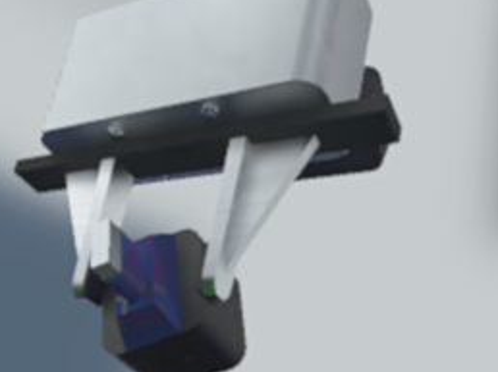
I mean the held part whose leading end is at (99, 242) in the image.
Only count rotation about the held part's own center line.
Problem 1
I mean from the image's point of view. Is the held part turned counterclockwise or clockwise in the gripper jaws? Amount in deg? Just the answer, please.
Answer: Counterclockwise, 19°

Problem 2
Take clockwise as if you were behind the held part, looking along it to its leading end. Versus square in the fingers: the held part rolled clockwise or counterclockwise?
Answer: Clockwise

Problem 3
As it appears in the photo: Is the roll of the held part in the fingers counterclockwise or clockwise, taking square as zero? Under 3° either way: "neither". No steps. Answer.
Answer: Counterclockwise
